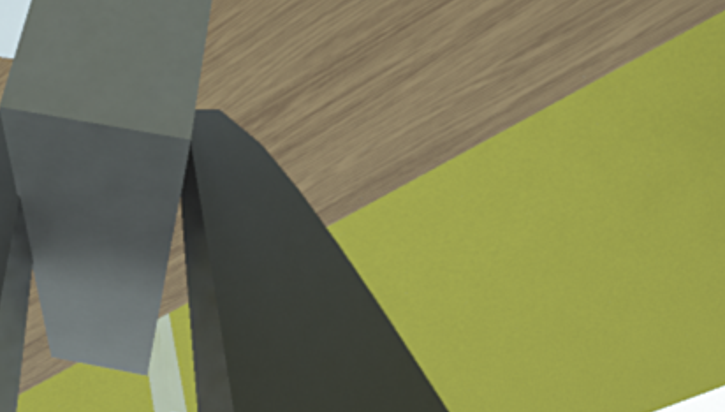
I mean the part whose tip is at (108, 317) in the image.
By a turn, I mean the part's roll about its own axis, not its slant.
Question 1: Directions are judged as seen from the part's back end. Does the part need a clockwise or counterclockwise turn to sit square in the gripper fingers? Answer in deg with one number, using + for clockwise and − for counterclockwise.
-10
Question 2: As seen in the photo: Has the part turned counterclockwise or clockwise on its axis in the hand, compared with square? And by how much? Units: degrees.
10 degrees clockwise
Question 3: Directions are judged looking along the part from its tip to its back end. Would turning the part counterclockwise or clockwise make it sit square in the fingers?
Clockwise
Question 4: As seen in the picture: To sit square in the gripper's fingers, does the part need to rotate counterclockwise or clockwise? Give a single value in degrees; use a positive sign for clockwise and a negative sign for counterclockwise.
-10
